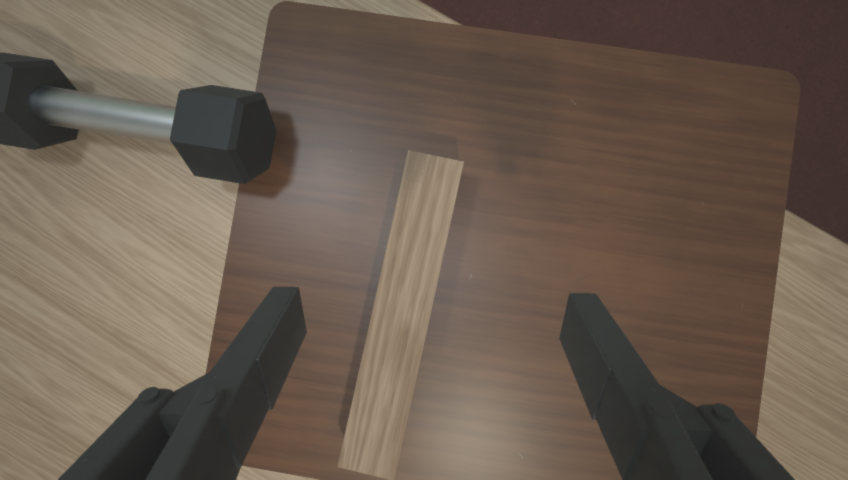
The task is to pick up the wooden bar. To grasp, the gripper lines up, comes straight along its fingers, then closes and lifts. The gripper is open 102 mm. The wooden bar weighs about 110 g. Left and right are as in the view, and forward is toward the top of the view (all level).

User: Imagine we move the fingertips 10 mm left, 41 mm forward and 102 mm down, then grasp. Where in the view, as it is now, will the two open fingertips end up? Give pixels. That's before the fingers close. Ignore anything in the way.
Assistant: (340, 226) and (494, 229)

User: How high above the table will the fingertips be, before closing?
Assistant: 10 mm

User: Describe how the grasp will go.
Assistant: It's held firmly, and lifts cleanly.

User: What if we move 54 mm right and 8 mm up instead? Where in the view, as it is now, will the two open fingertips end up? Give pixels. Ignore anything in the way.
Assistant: (440, 313) and (721, 320)

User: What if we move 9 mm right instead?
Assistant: (326, 310) and (587, 316)

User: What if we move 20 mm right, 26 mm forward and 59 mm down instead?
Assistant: (376, 247) and (562, 251)

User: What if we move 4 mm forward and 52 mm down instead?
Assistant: (336, 289) and (529, 293)
